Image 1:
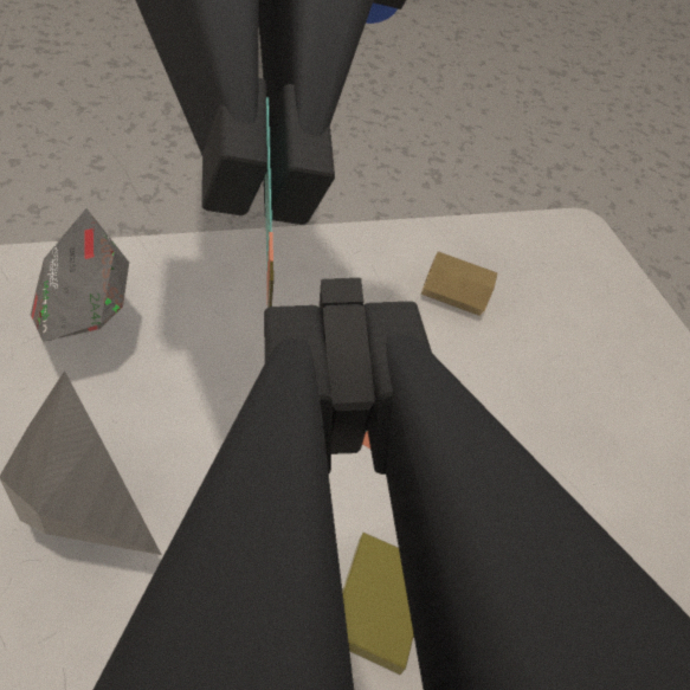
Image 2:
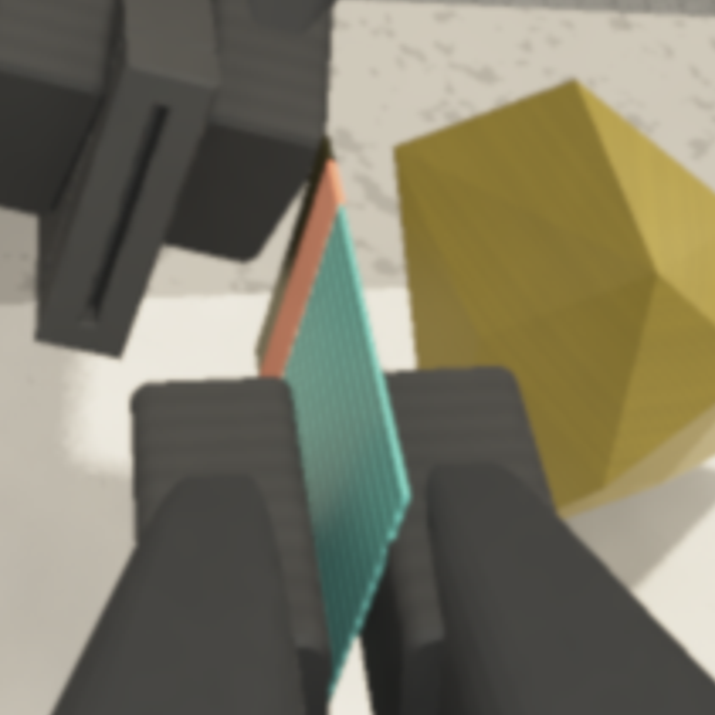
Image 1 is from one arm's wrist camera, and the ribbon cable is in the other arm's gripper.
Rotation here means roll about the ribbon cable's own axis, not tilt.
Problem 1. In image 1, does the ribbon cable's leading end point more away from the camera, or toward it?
Toward
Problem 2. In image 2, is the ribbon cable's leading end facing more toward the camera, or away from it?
Away
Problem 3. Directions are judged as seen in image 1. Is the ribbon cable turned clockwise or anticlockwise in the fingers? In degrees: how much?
Anticlockwise, 15°
